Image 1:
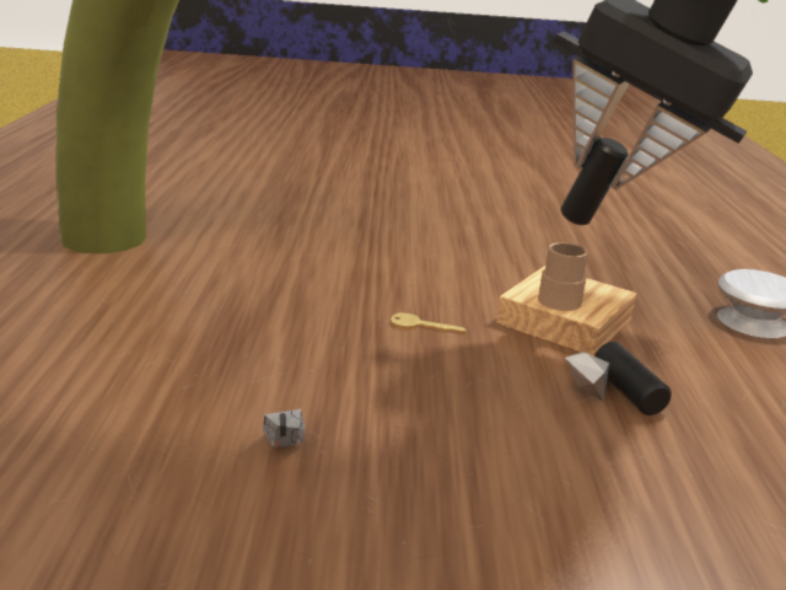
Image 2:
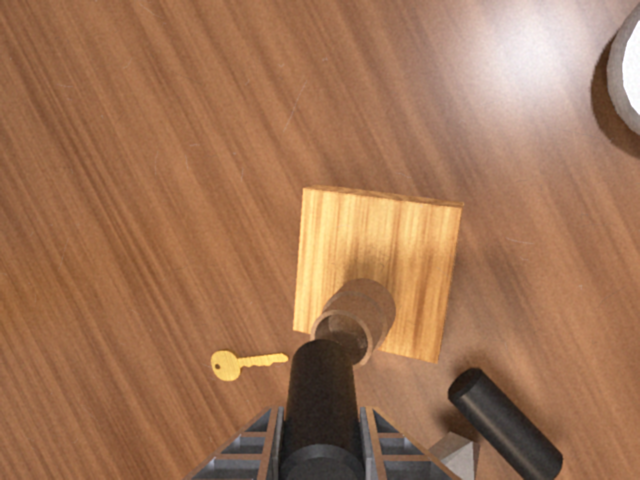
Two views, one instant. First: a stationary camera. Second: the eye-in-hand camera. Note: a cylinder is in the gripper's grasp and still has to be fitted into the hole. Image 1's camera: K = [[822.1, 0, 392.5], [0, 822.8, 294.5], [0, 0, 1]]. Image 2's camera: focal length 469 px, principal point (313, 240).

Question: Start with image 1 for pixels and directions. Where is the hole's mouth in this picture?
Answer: (568, 249)
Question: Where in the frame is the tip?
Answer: (574, 217)
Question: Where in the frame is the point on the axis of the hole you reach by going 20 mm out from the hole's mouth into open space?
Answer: (572, 221)
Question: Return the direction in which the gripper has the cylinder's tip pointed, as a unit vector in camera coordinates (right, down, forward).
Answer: [-0.31, 0.74, 0.59]
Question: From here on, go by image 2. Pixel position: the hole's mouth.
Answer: (340, 340)
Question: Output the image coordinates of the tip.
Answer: (321, 363)
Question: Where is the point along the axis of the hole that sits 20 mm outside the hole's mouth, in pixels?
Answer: (324, 362)
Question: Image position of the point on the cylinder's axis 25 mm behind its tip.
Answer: (321, 406)
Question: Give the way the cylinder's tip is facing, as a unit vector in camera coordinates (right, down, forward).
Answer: [0.02, -0.29, 0.96]
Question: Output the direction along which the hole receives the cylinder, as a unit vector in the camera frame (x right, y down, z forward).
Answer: [0.35, -0.20, 0.92]
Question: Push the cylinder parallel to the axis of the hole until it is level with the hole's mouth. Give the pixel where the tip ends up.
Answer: (340, 338)
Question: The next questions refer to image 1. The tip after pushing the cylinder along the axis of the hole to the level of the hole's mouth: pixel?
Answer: (568, 249)
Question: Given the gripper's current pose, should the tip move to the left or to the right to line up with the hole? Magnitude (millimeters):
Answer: 0.2 mm left
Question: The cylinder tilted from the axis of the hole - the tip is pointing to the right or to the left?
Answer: left
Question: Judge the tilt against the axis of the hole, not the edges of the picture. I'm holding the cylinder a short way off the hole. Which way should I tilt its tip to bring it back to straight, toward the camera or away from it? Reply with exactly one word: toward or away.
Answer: toward
